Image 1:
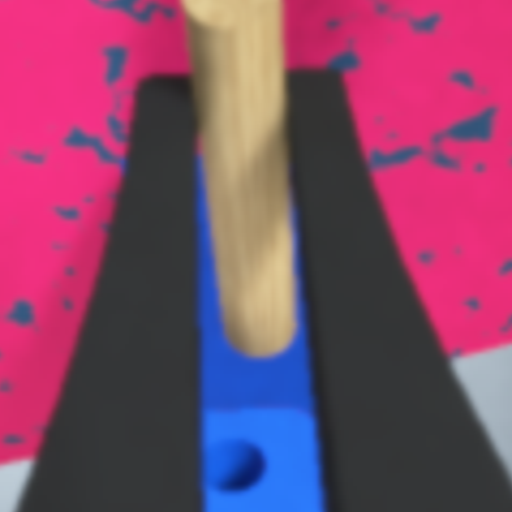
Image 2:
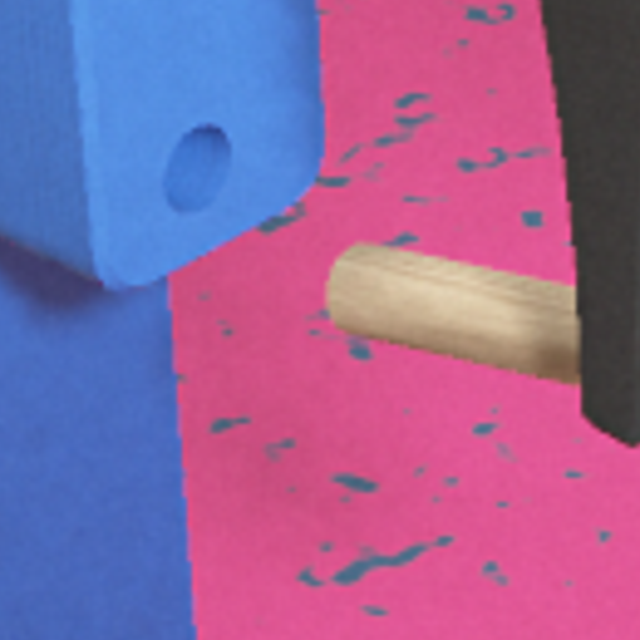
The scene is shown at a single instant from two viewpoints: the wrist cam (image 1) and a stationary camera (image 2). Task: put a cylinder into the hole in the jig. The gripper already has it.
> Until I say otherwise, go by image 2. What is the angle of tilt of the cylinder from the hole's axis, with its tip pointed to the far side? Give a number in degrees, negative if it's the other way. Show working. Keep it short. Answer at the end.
If it were straight, the cylinder would be seen about 52° from end-on
It's seen about 47° from end-on
Its rear end leans 52 - 47 = 5° to the near side, so its tip points to the far side
=> 5
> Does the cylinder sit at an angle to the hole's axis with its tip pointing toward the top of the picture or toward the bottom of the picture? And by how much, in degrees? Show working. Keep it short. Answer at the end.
Tip at [359, 288]
20 mm back along its center line: [502, 320]
If it were straight, that would be at [502, 353]
The difference has a component of 30.3 px toward the top of the picture
At about 9.98 px/mm, that's 30.3 / 9.98 = 3.0 mm
Its rear end leans asin(3.0 / 20) = 9° that way, so its tip points toward the bottom of the picture
=> down, 9°
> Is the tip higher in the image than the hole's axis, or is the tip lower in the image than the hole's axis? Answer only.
lower
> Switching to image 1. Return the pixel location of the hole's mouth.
[232, 465]
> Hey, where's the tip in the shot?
[259, 326]
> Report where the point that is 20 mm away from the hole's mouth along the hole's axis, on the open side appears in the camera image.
[225, 379]
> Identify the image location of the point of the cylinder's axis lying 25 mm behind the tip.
[249, 215]
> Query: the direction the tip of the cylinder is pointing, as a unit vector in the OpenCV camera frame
[0.02, 0.64, 0.77]
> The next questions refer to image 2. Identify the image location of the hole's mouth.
[197, 169]
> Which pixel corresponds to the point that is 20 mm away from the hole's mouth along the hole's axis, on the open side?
[331, 229]
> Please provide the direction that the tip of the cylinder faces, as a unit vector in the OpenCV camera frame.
[-0.73, -0.19, 0.66]
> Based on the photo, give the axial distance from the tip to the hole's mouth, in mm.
28.8 mm
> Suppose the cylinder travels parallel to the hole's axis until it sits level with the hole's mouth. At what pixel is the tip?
[164, 200]
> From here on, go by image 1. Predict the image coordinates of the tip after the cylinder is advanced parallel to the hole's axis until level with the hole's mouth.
[266, 455]
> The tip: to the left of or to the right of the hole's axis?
right
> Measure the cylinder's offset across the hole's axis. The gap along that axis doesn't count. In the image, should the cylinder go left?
Yes
